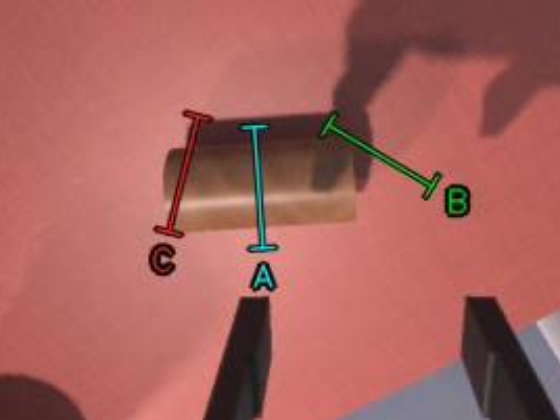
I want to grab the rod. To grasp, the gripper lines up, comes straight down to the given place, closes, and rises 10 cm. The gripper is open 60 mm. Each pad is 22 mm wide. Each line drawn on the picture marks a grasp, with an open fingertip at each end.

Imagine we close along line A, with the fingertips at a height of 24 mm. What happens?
It's held firmly, and lifts cleanly.
